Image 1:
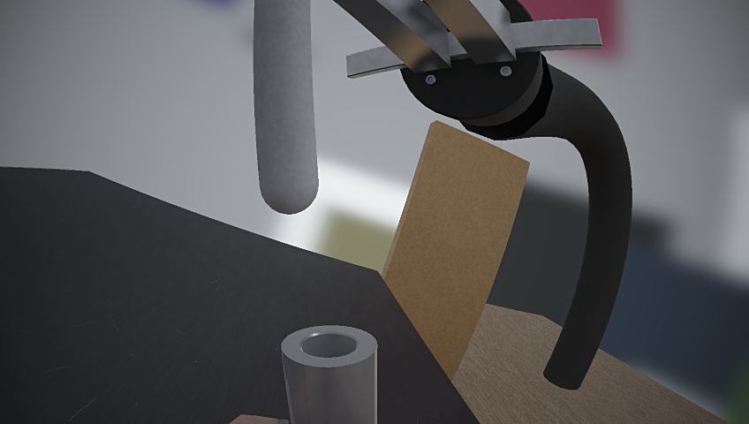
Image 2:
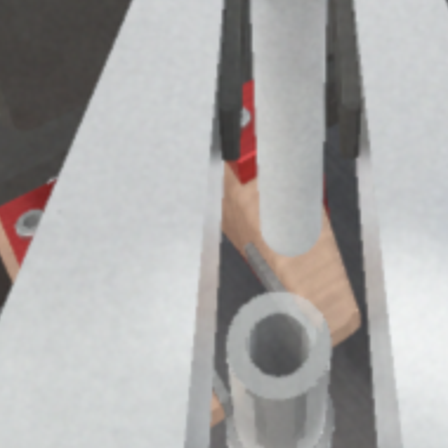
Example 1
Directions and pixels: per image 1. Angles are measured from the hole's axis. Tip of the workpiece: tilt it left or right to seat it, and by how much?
Left by 5.0°
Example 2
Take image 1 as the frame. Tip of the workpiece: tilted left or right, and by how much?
Right by 5.0°
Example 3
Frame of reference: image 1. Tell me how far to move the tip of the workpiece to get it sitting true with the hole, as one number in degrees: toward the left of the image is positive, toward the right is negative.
5.0°
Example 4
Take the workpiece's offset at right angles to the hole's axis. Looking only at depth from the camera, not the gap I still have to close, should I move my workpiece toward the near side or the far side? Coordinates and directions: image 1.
Toward the far side.
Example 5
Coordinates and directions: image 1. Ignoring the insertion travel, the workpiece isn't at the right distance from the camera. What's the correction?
Move it farther from the camera.
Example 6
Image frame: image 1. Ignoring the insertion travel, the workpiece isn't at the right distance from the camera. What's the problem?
It's too close to the camera.
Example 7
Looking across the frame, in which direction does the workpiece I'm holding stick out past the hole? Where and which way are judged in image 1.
To the left.
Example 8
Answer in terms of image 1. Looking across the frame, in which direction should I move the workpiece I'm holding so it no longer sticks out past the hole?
To the right.
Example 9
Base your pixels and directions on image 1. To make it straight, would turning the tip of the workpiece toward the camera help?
Yes
